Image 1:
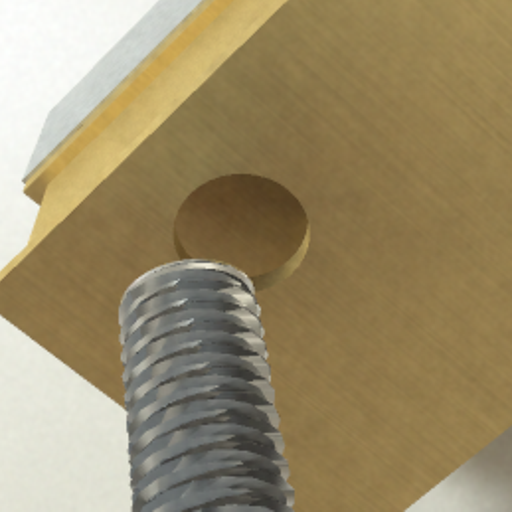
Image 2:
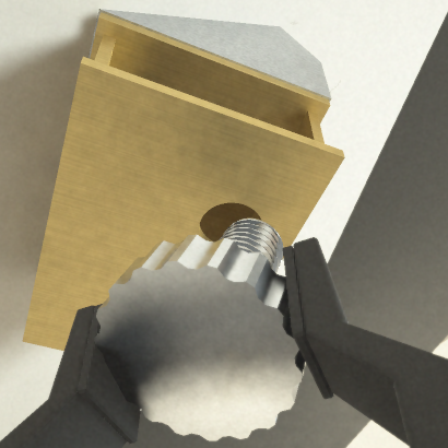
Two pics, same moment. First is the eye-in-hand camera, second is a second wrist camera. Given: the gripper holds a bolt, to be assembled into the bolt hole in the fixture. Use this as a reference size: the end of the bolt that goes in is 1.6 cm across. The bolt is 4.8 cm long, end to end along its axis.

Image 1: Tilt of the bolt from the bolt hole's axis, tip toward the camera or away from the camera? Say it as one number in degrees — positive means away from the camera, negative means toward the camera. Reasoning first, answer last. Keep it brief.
Tip at [187, 298]
20 mm back along its center line: [209, 474]
If it were straight, that would be at [176, 430]
The difference has a component of 53.7 px away from the camera
At about 8.39 px/mm, that's 53.7 / 8.39 = 6.4 mm
Its rear end leans asin(6.4 / 20) = 19° that way, so its tip points toward the camera
Answer: -19
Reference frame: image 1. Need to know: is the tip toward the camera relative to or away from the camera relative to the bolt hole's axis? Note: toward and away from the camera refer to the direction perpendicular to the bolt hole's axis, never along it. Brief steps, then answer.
Image 1: tip at [187, 298], bolt hole at [241, 234]
Image 2: tip at [252, 246], bolt hole at [231, 229]
Let g be the gap along the axis, d the offset away from image 1's camera, and s the offset to the right in image 1
s ≈ -6.0 mm
In image 1 it looks 7.0 mm out along the axis: 0.54 g + 0.84 d + 0.03 s = 7.0
In image 2 it looks 4.4 mm out along the axis: 0.62 g - 0.74 d + 0.25 s = 4.4
Solving: g = 11.2 mm, d = 1.4 mm
Answer: away
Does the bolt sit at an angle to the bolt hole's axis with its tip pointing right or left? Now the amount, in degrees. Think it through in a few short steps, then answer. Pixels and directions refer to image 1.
Tip at [187, 298]
20 mm back along its center line: [209, 474]
If it were straight, that would be at [176, 430]
The difference has a component of 34.0 px right
At about 10.36 px/mm, that's 34.0 / 10.36 = 3.3 mm
Its rear end leans asin(3.3 / 20) = 9° that way, so its tip points left
Answer: left, 9°
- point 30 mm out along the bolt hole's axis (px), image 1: [240, 411]
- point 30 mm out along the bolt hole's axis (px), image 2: [232, 311]
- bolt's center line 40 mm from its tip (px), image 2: [206, 335]
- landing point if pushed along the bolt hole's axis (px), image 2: [251, 218]
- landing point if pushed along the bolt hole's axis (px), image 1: [192, 242]
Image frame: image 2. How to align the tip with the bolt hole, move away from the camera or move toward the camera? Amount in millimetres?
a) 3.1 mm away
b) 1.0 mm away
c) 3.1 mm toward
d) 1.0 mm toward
a
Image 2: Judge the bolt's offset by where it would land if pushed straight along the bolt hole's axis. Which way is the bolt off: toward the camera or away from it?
Toward the camera, 3.1 mm.
